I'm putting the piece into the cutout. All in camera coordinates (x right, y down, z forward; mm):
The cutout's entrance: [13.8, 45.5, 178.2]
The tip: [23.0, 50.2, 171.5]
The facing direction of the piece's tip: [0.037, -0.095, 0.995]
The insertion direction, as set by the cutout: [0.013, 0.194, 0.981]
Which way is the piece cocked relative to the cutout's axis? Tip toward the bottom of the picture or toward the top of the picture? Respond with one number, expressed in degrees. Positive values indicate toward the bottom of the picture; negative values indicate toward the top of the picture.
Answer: -17
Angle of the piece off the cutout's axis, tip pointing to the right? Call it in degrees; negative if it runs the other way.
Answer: +1
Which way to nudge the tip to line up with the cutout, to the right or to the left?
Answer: Left
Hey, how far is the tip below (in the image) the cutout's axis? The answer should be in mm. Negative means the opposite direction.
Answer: +5.9
